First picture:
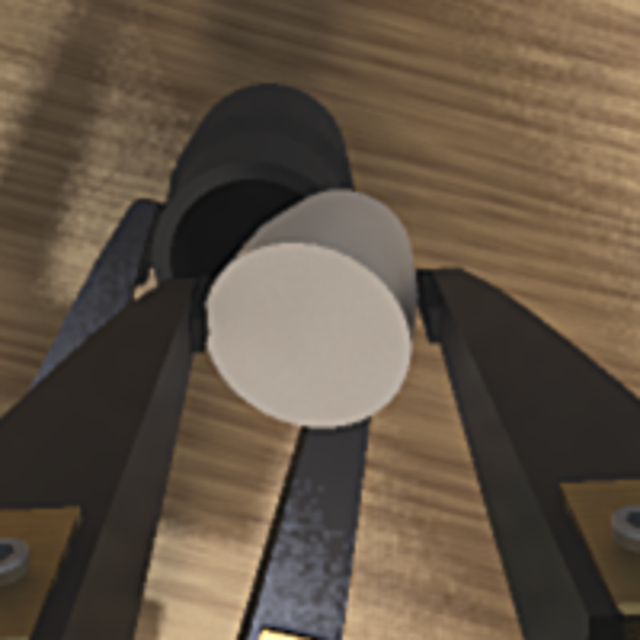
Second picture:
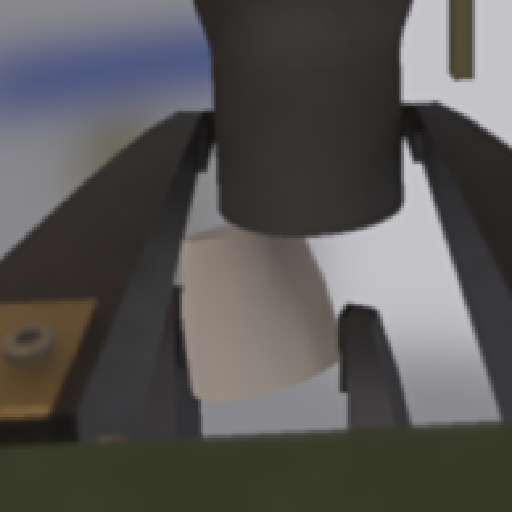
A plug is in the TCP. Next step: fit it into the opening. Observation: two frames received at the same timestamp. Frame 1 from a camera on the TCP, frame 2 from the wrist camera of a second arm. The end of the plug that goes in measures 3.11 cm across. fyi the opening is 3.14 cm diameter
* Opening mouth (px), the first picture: (252, 258)
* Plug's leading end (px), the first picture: (345, 251)
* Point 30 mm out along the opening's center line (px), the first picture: (242, 314)
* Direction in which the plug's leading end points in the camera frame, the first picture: [0.20, -0.37, 0.91]
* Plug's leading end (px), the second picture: (240, 226)
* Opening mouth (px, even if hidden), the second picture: (311, 201)
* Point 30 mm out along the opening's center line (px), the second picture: (316, 339)
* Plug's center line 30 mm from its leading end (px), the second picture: (269, 367)
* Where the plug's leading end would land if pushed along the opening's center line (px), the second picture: (238, 190)
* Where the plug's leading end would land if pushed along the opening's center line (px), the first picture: (343, 239)

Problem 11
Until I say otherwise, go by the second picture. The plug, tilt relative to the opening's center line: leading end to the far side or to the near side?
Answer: Far side

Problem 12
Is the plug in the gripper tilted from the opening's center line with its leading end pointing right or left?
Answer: Left

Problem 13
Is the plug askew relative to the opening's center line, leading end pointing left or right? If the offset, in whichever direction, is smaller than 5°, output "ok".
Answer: Left

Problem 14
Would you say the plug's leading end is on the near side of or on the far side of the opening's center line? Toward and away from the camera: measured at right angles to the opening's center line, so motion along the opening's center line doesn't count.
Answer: Far side
